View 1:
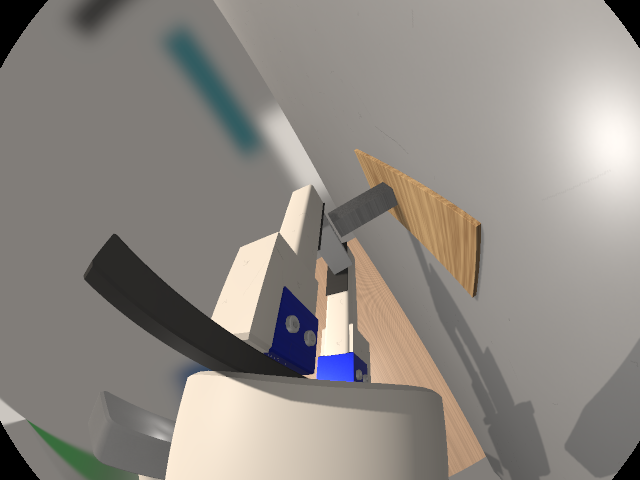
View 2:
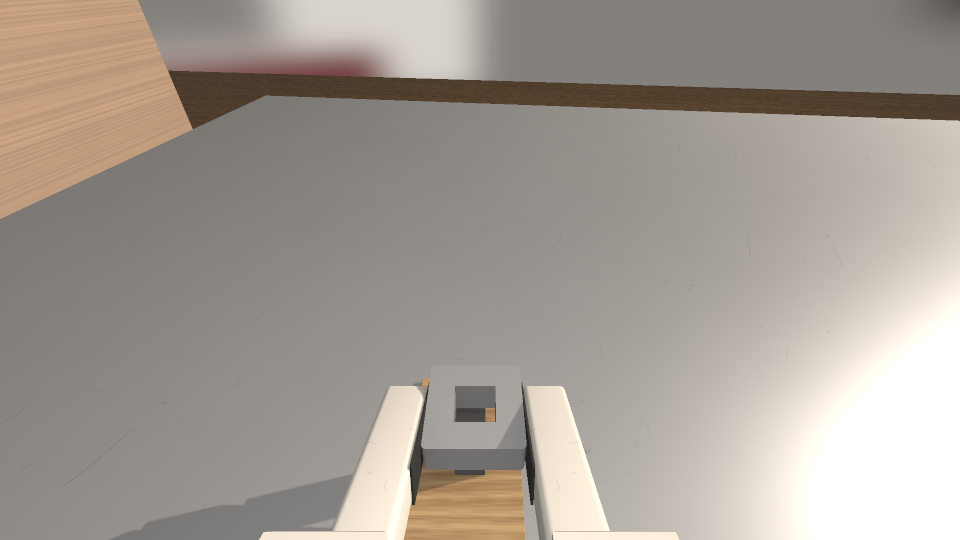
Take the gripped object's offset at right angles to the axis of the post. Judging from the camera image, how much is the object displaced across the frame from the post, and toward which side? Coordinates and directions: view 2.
1.9 mm toward the right
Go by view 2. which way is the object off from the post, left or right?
right
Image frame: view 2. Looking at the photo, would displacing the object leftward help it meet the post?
Yes
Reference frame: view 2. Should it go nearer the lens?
No
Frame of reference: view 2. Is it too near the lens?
Yes
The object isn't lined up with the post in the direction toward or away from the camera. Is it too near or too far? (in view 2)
Too near
